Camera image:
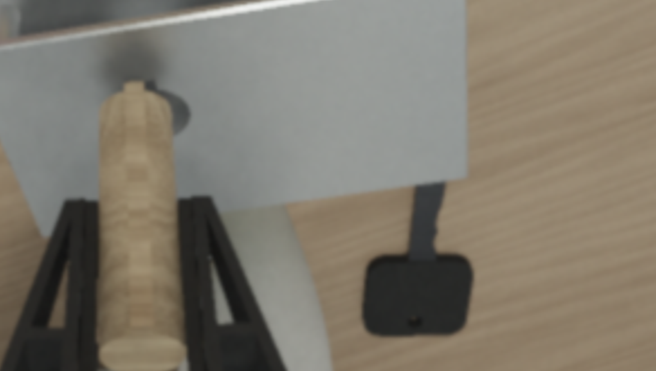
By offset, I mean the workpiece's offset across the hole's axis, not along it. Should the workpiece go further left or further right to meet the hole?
right

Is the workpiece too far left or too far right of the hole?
left

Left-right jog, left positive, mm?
-2.7 mm

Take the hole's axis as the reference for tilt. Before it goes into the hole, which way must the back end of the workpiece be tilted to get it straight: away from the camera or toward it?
The back end must be tilted 2° toward the camera.

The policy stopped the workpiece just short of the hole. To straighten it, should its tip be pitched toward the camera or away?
Its tip should be pitched away from the camera.

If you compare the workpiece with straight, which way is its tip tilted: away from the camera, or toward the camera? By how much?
Toward the camera, 2 degrees

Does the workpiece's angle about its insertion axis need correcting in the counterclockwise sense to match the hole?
Yes.

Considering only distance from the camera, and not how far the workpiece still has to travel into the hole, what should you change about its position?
Move it farther from the camera
